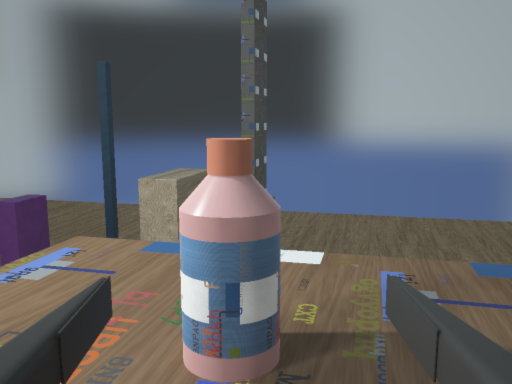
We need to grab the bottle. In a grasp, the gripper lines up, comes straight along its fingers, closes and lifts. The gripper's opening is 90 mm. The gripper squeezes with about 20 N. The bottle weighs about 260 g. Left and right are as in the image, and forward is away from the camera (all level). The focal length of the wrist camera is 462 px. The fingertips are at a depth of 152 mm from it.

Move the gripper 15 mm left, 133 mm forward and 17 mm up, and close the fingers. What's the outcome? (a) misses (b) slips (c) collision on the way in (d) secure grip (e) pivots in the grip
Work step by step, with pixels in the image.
Open fingertips: [153, 186] and [302, 185]
Their height above the table: 115 mm
Way in: clear.
The fingers overlap it by 16 mm from their tips.
They meet a corner or a slope.
That's too steep for friction to hold.
Answer: b

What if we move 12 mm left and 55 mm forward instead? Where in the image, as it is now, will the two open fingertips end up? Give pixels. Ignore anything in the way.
[121, 249] and [323, 247]

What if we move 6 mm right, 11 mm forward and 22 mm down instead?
[140, 343] and [391, 340]

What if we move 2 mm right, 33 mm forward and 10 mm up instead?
[142, 239] and [369, 238]

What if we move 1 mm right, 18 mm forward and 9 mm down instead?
[131, 300] and [374, 298]
